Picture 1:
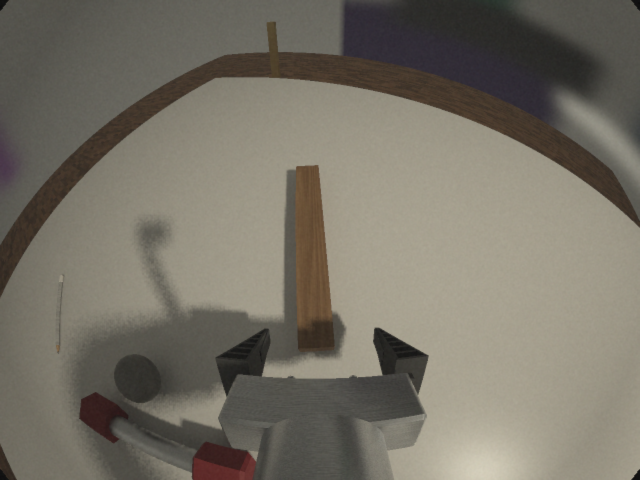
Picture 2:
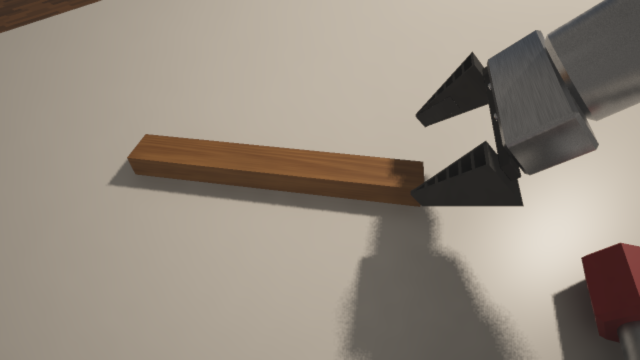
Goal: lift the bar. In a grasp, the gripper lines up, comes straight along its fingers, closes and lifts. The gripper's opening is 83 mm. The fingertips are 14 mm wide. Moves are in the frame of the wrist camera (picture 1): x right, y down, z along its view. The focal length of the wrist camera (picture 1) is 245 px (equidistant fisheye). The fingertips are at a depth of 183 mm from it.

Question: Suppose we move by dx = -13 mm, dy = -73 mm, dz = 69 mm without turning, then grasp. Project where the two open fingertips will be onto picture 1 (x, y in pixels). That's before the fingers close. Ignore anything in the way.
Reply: (269, 243) and (348, 243)

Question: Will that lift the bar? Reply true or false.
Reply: true

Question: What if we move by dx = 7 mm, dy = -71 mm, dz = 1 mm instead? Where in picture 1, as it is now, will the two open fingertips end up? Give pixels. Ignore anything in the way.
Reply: (277, 248) and (385, 246)

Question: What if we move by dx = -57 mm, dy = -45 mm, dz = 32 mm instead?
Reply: (216, 273) and (303, 274)

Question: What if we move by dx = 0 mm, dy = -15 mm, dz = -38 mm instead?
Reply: (257, 336) and (387, 334)

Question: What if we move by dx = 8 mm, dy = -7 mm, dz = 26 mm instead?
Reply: (284, 318) and (376, 316)

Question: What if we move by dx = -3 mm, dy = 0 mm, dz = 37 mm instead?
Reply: (274, 321) and (362, 320)

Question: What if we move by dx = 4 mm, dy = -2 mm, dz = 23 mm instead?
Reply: (278, 324) and (372, 323)

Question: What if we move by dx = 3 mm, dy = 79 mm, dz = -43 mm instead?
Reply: (271, 442) and (379, 441)
